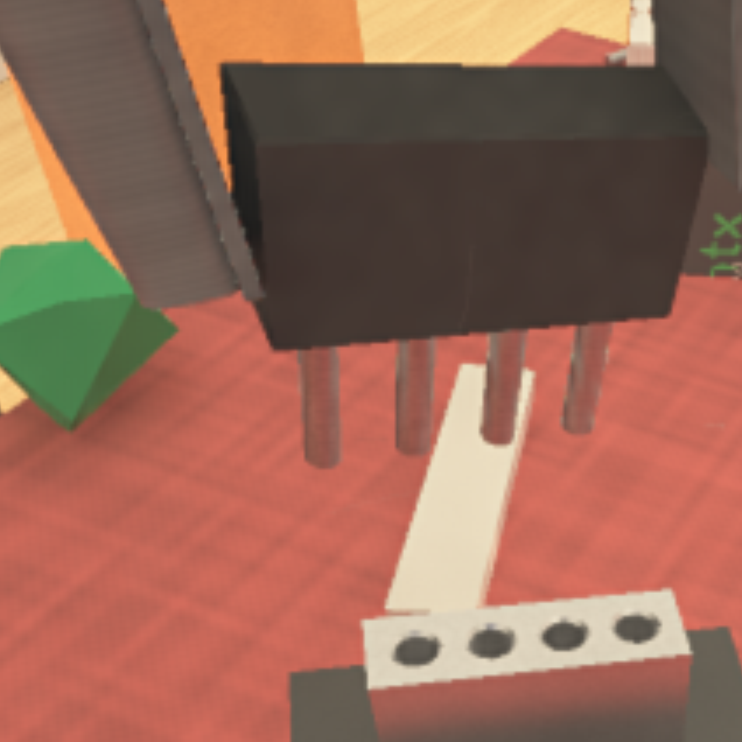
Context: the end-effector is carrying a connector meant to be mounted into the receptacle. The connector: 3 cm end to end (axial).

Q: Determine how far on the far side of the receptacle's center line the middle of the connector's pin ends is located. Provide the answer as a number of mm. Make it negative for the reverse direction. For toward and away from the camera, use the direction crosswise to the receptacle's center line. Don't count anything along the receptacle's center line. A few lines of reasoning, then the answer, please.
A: Lower end at (455, 439), receptacle at (527, 636)
Gap along the axis ≈ 25.2 mm
Pushed straight in, it lands at (477, 641)
Its miss has a component of 1.7 px to the near side
Scale that way ≈ 6.47 px/mm
Offset = 1.7 / 6.47 = 0.3 mm
Answer: -0.3
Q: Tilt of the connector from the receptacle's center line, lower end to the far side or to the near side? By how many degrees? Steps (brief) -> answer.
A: If it were straight, the connector would be seen about 55° from end-on
It's seen about 49° from end-on
Its top leans 55 - 49 = 6° to the near side, so its lower end points to the far side
Answer: Far side, 6 degrees
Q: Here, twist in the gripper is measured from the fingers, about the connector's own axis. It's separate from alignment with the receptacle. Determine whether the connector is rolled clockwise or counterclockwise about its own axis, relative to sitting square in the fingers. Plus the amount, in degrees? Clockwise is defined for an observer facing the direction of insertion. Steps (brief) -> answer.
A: Across its lower end, its midline runs from (306, 458) to (590, 422)
Square in the fingers, that would run from (304, 452) to (592, 428)
So it's rolled about 3° counterclockwise
Answer: Counterclockwise, 3 degrees
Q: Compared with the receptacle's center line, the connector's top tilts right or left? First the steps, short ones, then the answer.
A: Lower end at (455, 439)
30 mm back along its center line: (480, 101)
If it were straight, that would be at (414, 72)
The difference has a component of 63.5 px right
At about 14.46 px/mm, that's 63.5 / 14.46 = 4.4 mm
Its top leans asin(4.4 / 30) = 8° that way, so its lower end points left
Answer: Right
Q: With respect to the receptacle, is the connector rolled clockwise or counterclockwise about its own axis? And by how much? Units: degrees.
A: Counterclockwise, 14 degrees
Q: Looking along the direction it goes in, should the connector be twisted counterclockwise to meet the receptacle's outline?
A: No.
